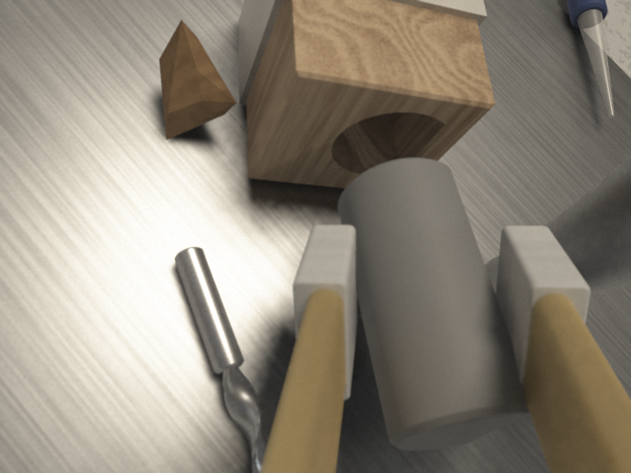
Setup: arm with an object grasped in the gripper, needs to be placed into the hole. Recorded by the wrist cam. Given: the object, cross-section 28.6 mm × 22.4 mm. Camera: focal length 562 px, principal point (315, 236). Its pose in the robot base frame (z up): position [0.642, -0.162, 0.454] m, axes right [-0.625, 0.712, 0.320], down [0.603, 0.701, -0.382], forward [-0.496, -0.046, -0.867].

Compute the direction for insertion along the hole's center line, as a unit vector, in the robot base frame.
[-0.71, -0.71, 0.00]

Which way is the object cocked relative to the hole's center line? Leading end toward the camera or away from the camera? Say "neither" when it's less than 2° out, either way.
away

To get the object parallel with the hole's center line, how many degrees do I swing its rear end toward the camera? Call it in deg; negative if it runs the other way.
-7.1

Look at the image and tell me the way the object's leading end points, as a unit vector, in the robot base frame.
[-0.66, -0.73, -0.17]

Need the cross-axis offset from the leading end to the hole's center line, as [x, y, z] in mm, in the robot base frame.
[0.0, 0.0, 0.1]

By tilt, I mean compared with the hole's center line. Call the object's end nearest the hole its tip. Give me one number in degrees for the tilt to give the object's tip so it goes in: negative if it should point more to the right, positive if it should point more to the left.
-7.3°

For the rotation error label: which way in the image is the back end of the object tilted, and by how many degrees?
Right, 7.3°

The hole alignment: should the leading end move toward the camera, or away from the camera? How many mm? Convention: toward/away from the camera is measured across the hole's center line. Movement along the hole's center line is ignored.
toward, 0.1 mm
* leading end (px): (395, 193)
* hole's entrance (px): (390, 147)
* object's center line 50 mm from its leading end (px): (456, 401)
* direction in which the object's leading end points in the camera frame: [-0.16, -0.85, 0.51]
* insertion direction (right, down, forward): [-0.06, -0.92, 0.38]
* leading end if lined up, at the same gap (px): (396, 192)
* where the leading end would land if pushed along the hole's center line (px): (389, 147)
